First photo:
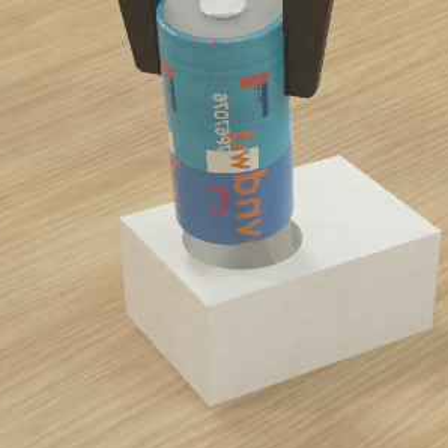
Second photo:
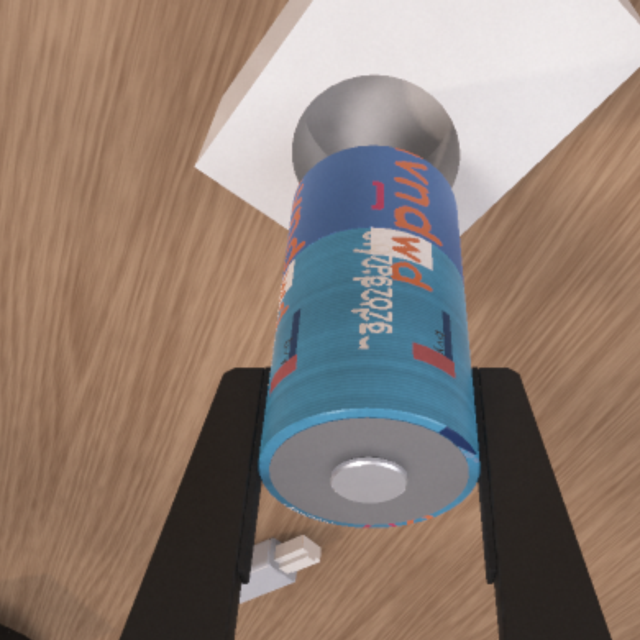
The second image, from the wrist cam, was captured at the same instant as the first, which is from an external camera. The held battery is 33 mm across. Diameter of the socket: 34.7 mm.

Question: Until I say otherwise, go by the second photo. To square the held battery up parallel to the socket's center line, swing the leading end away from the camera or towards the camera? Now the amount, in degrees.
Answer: 7 degrees away

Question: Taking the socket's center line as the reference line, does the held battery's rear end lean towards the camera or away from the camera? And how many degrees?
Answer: 7 degrees away

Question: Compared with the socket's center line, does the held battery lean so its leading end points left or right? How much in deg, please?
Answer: 1 degree left

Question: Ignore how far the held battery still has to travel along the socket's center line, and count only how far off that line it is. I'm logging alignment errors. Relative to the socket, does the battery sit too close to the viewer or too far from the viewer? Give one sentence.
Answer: It sits too far from the viewer.

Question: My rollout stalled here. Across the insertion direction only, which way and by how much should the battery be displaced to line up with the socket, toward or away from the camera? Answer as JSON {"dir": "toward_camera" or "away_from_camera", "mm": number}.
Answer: {"dir": "toward_camera", "mm": 6.0}
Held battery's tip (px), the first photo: x=234, y=209
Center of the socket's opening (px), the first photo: x=242, y=237
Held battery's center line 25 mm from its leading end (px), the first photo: x=229, y=132
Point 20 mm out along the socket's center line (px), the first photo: x=241, y=174
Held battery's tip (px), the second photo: x=374, y=216
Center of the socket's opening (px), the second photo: x=376, y=159
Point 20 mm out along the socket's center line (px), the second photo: x=374, y=210
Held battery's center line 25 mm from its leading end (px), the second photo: x=372, y=305
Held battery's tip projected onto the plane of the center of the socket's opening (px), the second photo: x=375, y=185
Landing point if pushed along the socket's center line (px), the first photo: x=234, y=247

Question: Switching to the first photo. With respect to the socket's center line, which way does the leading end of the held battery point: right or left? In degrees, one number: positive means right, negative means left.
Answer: 2

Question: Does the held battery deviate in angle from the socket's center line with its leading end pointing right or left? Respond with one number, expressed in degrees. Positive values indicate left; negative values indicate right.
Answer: -2
